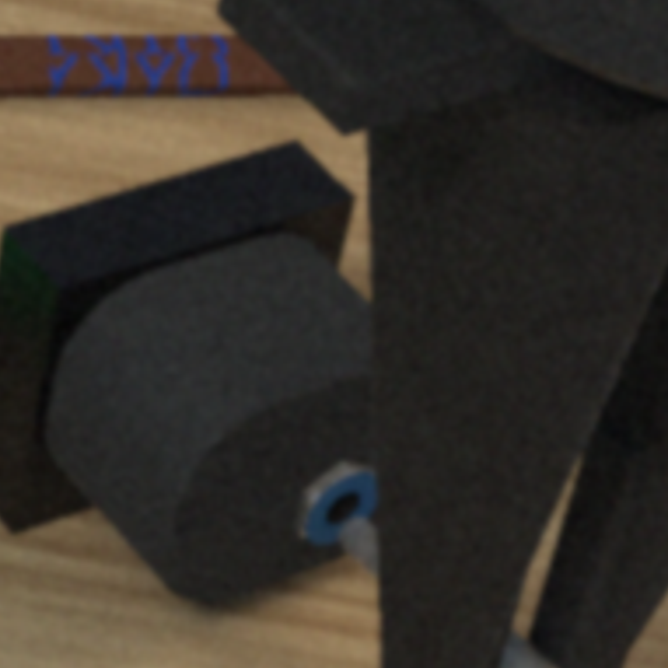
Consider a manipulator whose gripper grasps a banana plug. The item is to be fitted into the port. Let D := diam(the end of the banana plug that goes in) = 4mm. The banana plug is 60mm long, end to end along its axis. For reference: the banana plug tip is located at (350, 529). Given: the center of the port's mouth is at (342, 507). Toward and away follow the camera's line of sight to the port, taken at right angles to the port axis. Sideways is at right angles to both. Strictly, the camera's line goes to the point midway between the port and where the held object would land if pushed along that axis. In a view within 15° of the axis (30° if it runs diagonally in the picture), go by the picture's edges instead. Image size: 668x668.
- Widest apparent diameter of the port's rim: 43 px
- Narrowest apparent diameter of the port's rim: 23 px
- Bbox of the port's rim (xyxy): [325, 491, 360, 524]
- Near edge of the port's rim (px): (335, 499)
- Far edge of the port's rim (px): (350, 516)
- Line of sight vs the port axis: 58°
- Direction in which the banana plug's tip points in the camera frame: [-0.45, -0.52, 0.73]
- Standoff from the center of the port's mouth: 1.4 mm
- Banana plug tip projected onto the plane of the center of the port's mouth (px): (342, 520)
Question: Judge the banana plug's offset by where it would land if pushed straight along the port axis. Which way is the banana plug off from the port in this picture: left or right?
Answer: left
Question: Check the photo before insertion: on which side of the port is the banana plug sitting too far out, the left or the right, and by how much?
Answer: The left, 1.0 mm
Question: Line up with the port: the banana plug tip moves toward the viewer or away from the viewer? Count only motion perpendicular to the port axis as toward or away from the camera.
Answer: Toward
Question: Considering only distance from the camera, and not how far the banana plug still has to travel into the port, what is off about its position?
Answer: It is too far from the camera
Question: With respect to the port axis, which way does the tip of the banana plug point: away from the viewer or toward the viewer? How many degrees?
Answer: 5° away
